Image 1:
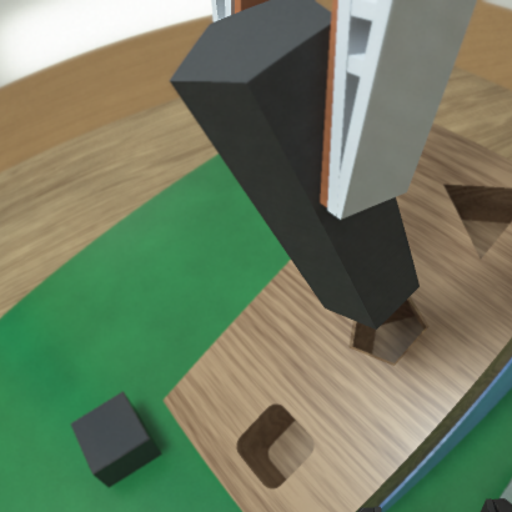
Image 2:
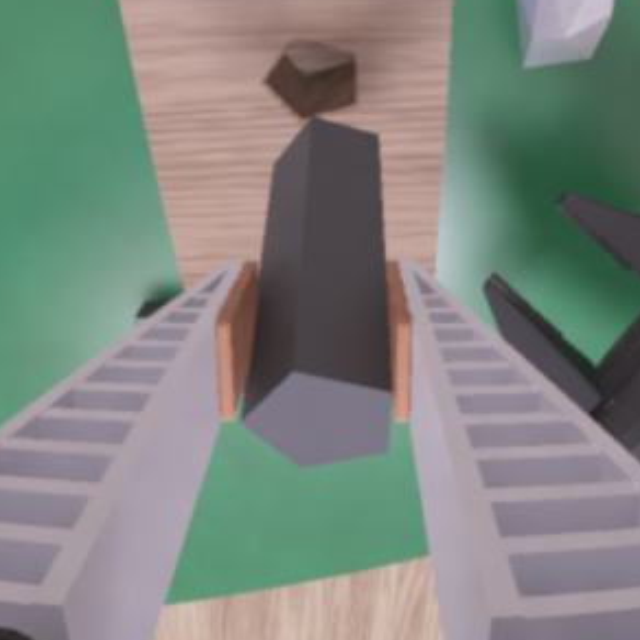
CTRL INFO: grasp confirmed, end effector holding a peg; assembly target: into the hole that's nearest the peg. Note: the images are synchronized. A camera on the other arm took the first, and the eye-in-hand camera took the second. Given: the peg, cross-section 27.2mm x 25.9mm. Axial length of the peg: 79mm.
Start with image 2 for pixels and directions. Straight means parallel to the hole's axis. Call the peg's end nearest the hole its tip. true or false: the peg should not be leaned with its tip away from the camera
true

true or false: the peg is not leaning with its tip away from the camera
false

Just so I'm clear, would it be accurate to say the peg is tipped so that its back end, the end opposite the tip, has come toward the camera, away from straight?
Yes

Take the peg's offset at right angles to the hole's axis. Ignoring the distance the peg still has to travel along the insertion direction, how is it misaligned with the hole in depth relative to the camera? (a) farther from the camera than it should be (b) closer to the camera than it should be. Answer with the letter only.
b

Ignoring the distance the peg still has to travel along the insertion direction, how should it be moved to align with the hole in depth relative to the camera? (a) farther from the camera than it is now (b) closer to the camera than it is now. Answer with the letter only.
a

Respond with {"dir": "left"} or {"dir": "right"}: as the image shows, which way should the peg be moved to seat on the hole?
{"dir": "left"}

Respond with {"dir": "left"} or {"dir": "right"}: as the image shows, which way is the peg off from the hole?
{"dir": "right"}
